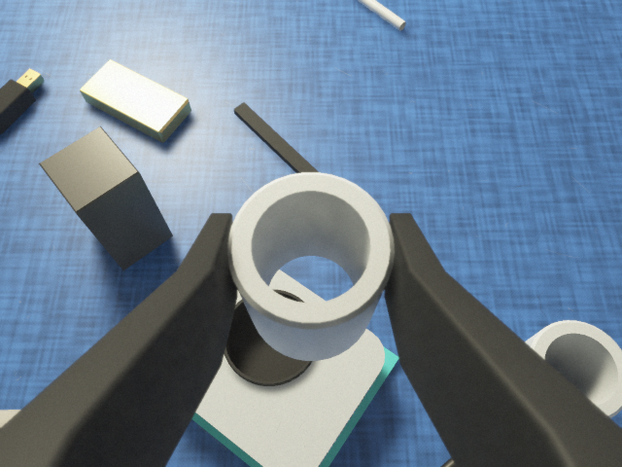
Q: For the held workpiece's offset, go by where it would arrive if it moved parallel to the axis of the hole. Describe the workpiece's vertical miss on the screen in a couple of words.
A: Too far down
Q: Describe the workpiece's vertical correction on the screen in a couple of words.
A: Move it up
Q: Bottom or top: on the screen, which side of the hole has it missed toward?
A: bottom
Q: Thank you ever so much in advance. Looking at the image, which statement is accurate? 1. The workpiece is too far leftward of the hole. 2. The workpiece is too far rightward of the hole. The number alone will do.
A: 2
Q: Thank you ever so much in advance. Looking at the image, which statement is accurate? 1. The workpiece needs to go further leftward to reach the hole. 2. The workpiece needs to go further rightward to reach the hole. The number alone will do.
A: 1
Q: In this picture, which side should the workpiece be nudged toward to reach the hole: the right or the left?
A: It should be nudged toward the left.
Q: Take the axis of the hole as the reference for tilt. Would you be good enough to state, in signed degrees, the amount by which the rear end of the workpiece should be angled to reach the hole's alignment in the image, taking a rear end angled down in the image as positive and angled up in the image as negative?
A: -4°
